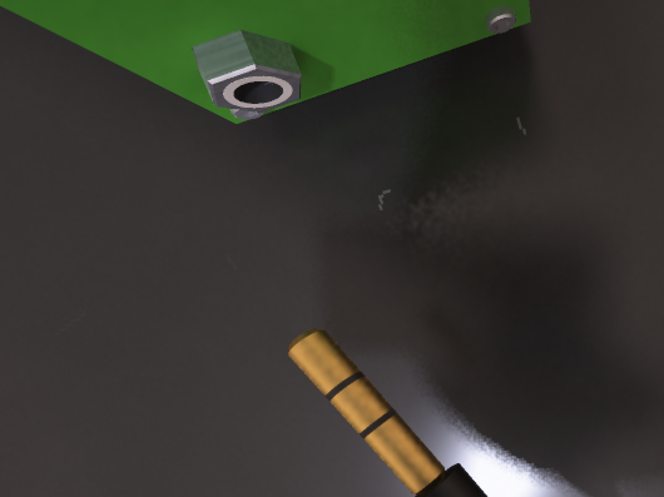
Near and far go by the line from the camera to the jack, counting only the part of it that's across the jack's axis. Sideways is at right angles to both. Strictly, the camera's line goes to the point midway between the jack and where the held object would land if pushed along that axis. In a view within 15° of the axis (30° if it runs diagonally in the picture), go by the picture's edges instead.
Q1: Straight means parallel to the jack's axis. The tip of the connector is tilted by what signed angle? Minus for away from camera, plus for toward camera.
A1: -11°

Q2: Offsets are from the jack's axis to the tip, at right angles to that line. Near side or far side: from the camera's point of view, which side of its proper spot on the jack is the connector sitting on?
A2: Near side

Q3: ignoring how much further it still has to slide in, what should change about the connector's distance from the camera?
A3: make it farther

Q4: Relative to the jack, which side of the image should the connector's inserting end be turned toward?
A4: Right

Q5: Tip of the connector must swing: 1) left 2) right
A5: 2

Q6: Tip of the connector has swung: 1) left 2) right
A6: 1

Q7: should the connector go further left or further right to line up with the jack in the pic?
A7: further right
